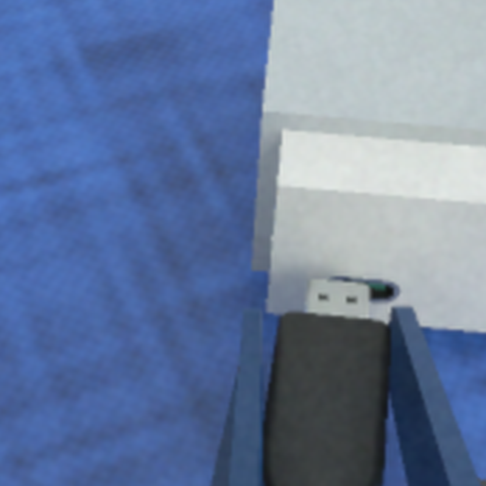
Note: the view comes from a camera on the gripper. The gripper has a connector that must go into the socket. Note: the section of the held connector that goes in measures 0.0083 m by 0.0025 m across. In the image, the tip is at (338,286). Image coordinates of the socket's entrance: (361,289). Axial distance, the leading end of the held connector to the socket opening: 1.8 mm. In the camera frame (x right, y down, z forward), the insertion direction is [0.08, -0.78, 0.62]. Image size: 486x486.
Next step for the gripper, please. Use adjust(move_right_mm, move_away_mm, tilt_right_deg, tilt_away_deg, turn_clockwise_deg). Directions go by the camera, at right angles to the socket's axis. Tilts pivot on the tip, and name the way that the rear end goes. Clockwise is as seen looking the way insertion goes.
adjust(3.0, 2.7, 3, 1, 3)

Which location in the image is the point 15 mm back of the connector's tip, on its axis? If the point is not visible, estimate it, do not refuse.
(329,377)

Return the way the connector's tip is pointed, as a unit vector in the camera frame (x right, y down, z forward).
[0.13, -0.77, 0.62]

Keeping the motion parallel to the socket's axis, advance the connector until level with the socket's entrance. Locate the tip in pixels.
(339,276)

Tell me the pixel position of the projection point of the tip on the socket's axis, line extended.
(361,299)
